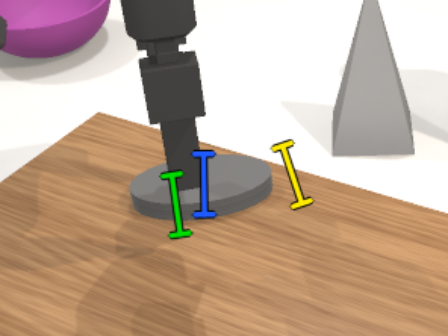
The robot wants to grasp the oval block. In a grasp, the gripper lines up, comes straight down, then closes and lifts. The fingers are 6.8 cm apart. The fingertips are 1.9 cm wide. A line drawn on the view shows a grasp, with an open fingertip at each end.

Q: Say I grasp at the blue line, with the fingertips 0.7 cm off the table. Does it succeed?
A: Yes.
